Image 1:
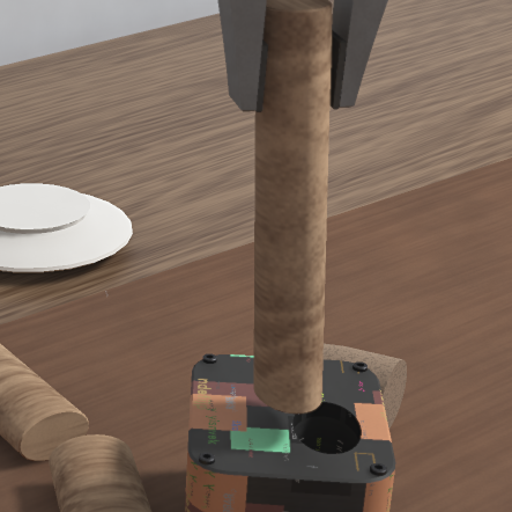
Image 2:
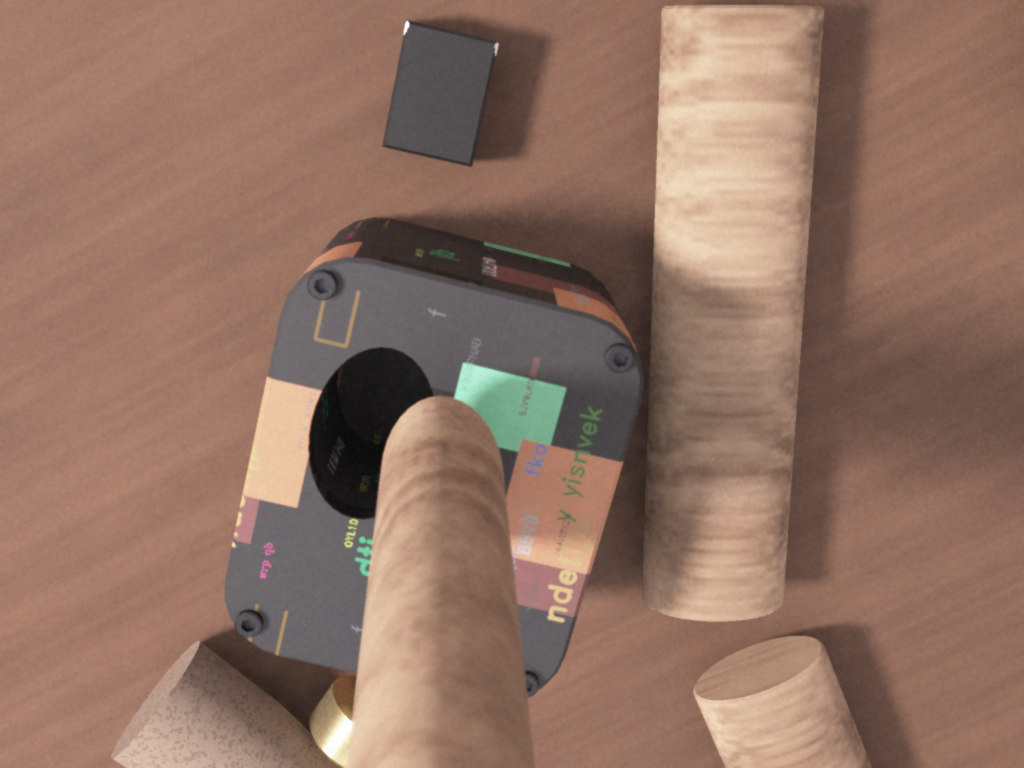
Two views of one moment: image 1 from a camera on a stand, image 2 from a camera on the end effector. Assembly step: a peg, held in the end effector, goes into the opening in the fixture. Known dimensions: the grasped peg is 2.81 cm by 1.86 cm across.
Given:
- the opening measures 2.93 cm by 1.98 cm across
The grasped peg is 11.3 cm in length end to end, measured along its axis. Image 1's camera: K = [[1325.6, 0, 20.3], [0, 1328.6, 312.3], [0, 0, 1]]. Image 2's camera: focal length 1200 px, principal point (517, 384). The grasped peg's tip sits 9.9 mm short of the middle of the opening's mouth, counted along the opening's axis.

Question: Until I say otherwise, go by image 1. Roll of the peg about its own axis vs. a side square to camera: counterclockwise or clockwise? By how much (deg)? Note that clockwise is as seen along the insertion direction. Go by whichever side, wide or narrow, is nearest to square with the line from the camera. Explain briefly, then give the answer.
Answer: Across its tip, its midline runs from (258, 396) to (316, 390)
Square to the camera, that would run from (257, 392) to (317, 394)
So it's rolled about 18° counterclockwise
So: counterclockwise, 18 deg
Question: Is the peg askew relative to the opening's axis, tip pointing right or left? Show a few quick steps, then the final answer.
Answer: Tip at (287, 393)
50 mm back along its center line: (289, 231)
If it were straight, that would be at (301, 236)
The difference has a component of 11.9 px left
At about 3.68 px/mm, that's 11.9 / 3.68 = 3.2 mm
Its rear end leans asin(3.2 / 50) = 4° that way, so its tip points right
So: right
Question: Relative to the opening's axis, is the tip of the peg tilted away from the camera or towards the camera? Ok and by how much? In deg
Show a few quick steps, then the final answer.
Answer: If it were straight, the peg would be seen about 60° from end-on
It's seen about 64° from end-on
Its rear end leans 64 - 60 = 4° away from the camera, so its tip points towards the camera
So: towards, 4 deg
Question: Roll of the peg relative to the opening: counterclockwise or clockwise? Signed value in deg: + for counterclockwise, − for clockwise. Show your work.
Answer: Across its tip, its midline runs from (258, 396) to (316, 390)
Matched to the opening, that would run from (257, 393) to (317, 393)
So it's rolled about 15° counterclockwise
So: 15
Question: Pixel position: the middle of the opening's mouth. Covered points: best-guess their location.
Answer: (326, 427)
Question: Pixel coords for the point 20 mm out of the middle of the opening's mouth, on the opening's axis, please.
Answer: (333, 367)
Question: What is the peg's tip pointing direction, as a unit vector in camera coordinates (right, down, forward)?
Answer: [0.06, 0.93, 0.37]
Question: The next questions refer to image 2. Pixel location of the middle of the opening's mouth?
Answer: (372, 435)
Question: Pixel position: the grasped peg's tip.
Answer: (442, 480)
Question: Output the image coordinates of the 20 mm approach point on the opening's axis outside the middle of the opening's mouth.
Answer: (358, 478)
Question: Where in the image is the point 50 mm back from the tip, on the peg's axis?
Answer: (441, 670)
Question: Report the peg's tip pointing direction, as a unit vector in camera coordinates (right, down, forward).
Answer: [-0.06, -0.36, 0.93]
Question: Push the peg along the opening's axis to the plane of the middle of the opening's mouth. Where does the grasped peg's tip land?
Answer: (445, 458)
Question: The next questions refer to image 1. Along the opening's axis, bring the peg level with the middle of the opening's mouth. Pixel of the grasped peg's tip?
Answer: (284, 422)
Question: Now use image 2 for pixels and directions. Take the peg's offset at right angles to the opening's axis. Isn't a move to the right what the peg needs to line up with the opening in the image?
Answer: No
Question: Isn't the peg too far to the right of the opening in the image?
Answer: Yes
